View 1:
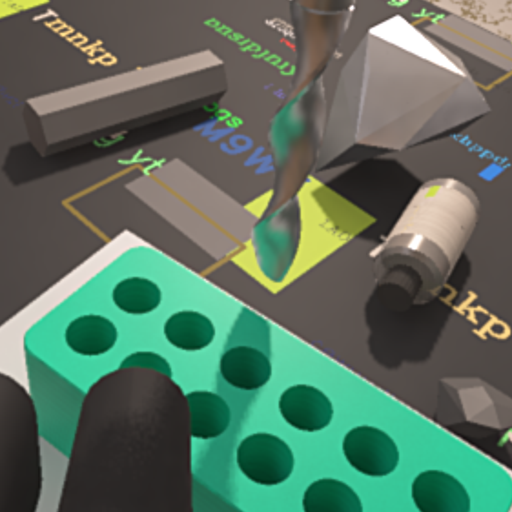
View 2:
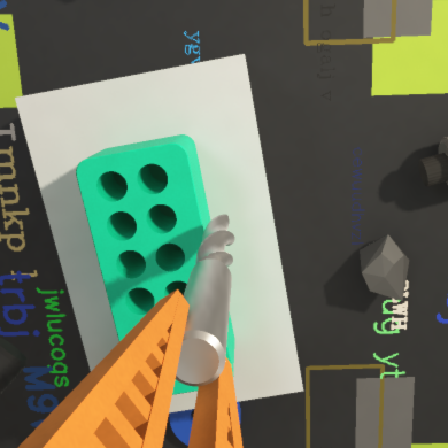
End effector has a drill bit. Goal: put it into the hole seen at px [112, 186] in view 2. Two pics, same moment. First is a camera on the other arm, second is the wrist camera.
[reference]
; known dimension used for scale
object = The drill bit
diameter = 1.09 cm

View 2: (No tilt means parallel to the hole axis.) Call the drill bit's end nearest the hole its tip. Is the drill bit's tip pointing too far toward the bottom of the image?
Yes
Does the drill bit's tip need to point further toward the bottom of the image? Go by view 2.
No
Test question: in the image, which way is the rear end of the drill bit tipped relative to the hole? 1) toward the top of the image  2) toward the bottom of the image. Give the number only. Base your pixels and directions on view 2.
1
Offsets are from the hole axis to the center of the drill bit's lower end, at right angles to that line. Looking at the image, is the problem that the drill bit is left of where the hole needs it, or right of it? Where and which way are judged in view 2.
It's right of it.
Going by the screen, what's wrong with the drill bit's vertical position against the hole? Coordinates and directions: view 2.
It's low
